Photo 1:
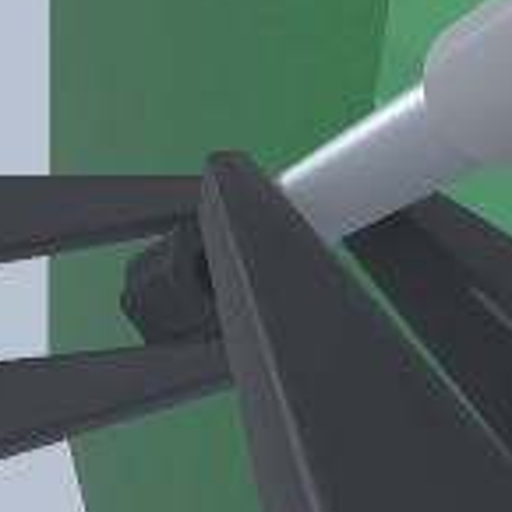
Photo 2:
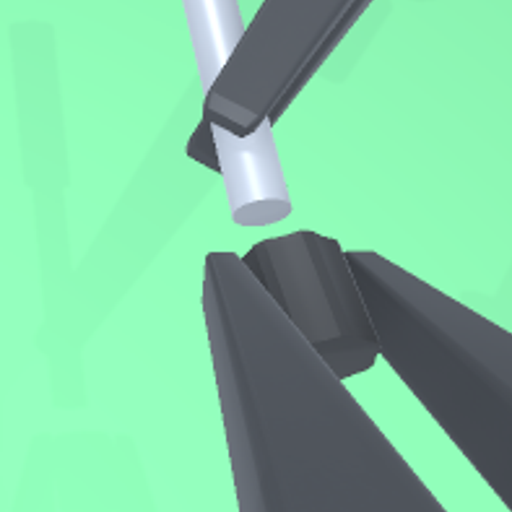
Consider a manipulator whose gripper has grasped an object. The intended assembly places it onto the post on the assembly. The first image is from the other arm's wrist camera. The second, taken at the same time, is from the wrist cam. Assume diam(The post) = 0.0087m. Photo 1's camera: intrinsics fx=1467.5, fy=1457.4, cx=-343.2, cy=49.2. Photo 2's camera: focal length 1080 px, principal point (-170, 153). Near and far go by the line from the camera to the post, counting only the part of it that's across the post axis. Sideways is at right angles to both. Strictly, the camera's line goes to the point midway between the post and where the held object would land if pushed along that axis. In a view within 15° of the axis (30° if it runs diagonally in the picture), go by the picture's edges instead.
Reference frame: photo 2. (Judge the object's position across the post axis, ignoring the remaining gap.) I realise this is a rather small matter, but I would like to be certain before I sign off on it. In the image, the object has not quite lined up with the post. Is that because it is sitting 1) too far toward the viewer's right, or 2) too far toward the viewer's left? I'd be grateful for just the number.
1

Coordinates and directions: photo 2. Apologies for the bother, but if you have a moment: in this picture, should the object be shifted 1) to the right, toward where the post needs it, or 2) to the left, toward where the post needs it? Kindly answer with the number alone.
2

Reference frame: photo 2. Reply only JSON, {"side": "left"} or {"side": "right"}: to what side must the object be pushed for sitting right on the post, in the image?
{"side": "left"}

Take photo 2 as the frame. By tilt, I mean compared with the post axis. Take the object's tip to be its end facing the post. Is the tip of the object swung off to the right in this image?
No.

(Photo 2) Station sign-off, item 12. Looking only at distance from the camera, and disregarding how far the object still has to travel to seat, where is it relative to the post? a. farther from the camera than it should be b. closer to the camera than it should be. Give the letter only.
a

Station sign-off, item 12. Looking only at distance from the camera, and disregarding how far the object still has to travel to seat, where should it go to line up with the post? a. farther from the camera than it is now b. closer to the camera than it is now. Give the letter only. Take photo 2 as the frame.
b

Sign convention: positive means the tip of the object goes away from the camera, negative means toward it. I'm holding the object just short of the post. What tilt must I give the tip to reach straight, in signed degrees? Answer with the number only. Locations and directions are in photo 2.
-5
